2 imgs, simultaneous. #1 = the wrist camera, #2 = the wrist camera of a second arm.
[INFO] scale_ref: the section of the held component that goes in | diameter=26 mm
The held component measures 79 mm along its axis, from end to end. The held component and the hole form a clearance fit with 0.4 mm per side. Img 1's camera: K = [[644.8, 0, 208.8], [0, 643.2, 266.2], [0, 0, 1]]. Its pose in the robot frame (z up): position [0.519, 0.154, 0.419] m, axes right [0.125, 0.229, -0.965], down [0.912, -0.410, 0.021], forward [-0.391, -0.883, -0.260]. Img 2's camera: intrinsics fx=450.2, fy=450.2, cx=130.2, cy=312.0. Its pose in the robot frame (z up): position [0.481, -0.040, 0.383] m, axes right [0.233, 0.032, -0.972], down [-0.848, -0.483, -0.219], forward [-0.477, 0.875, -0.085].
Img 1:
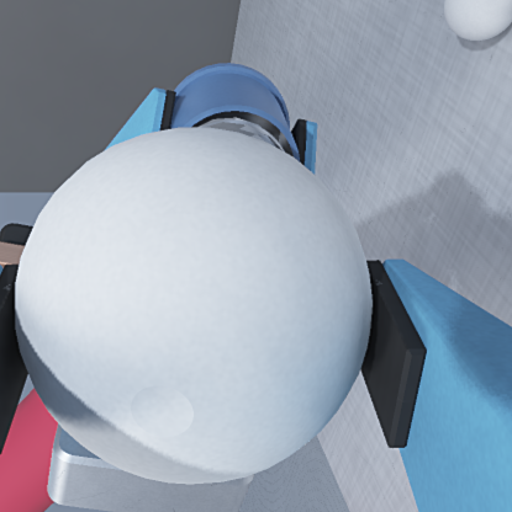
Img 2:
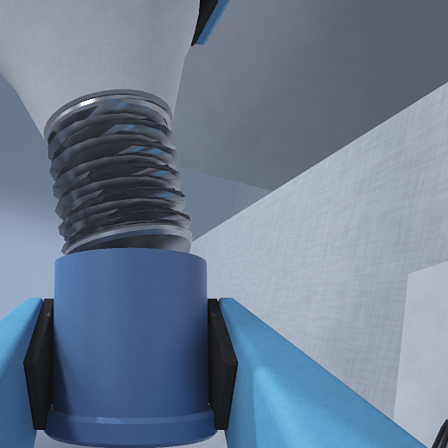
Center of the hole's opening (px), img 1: [232, 171]
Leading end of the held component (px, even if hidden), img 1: [231, 176]
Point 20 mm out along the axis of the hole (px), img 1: [238, 211]
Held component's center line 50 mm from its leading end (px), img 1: [199, 285]
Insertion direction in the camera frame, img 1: [-0.03, -0.50, 0.86]
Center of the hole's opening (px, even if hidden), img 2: [130, 265]
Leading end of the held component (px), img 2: [129, 254]
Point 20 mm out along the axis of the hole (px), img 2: [130, 166]
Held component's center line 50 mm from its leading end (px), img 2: [90, 23]
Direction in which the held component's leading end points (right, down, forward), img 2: [0.16, 0.98, -0.13]
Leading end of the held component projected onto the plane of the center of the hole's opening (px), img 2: [129, 265]
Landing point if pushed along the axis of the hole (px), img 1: [231, 172]

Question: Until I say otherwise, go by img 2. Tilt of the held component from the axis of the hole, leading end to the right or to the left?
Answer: Right

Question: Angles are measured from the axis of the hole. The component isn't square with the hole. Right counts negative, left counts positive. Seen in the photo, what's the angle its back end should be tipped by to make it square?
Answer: -9°

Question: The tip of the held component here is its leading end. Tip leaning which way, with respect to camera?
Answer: Toward the camera.

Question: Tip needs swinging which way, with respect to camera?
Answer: Away from the camera.

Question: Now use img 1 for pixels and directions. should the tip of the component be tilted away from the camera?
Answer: no

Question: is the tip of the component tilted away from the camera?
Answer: yes
